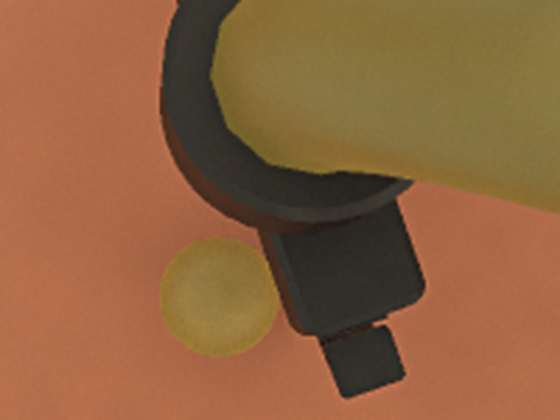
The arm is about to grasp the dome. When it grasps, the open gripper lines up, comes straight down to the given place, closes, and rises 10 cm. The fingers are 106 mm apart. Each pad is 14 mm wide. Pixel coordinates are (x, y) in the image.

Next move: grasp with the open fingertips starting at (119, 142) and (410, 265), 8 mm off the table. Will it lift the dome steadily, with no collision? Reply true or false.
false
